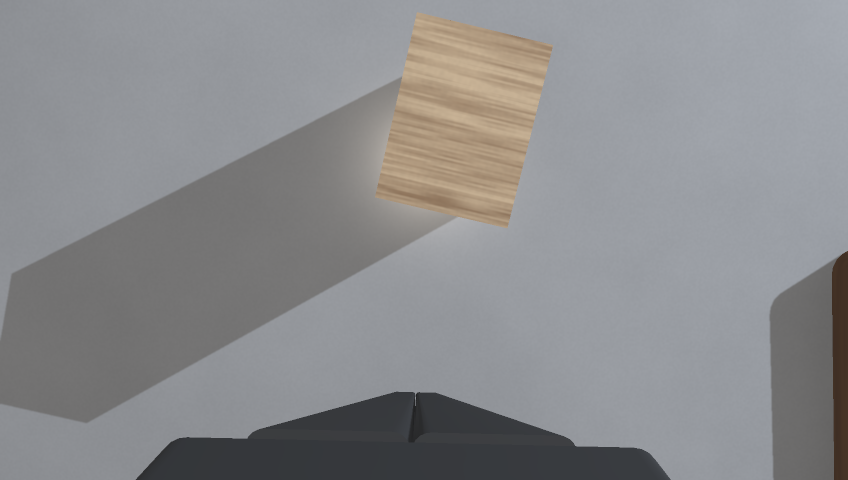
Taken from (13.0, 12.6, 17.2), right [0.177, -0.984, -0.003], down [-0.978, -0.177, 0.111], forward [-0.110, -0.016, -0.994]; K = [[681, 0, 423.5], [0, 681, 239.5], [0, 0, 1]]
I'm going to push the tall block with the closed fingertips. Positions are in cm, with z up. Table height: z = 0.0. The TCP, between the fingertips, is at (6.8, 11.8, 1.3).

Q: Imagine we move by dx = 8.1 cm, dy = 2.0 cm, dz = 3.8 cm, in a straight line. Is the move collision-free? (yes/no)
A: no
